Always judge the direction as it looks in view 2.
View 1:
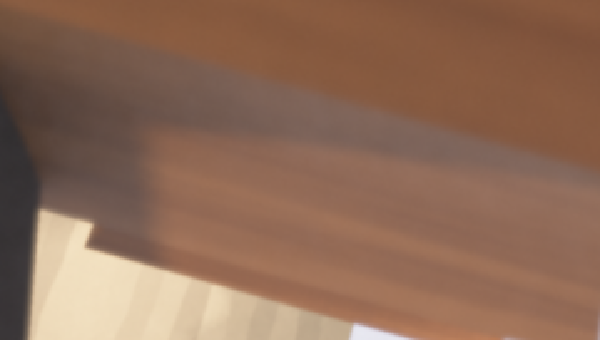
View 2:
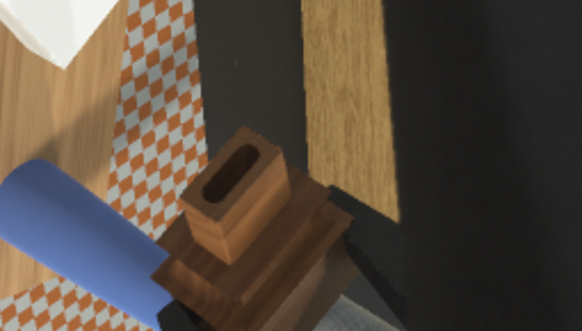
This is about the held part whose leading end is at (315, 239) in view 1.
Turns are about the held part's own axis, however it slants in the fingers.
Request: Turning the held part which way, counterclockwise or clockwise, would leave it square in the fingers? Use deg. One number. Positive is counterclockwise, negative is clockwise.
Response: -16
